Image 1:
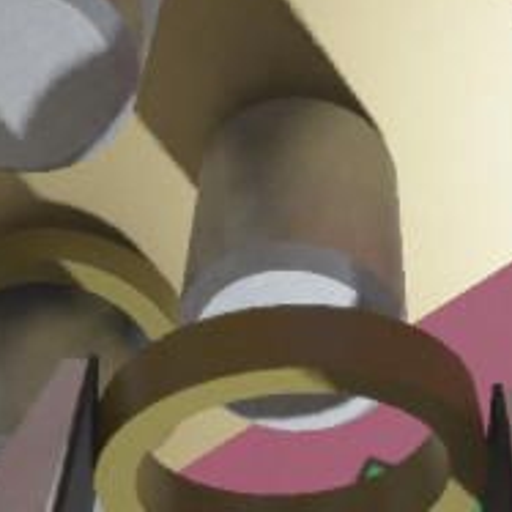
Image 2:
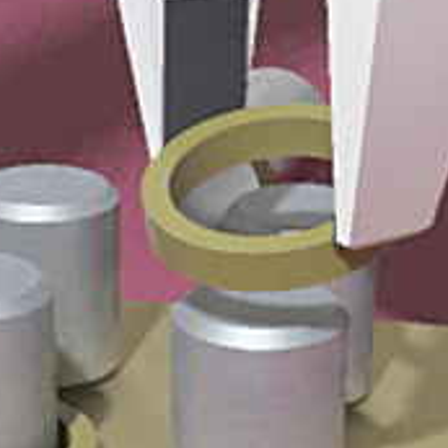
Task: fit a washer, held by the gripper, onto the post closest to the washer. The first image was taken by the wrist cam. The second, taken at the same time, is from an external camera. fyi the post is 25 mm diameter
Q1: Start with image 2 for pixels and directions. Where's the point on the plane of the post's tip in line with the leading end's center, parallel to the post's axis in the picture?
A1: x=276, y=296
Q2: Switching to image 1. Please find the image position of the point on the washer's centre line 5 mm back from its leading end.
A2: x=291, y=465
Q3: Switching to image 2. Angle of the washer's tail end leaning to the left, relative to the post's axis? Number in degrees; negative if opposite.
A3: 8
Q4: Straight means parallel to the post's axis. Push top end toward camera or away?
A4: away
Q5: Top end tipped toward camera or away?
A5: toward
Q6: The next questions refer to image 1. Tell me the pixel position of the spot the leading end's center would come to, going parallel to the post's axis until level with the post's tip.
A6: x=291, y=329
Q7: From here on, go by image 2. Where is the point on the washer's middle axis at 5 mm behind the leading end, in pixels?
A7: x=275, y=183
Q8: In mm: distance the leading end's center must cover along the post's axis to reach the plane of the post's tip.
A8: 12.2 mm
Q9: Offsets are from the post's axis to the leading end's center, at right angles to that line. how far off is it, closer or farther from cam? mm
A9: farther, 2.0 mm
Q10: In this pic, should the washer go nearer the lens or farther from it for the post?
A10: Nearer
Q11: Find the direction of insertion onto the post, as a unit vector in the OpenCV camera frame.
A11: [-0.03, 0.91, 0.42]
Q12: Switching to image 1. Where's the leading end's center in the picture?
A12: x=287, y=415
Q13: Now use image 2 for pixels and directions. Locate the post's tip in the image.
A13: x=261, y=300
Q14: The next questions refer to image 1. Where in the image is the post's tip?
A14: x=291, y=352
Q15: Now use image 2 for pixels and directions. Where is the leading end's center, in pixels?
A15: x=279, y=214
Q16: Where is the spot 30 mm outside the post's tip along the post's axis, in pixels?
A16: x=267, y=92
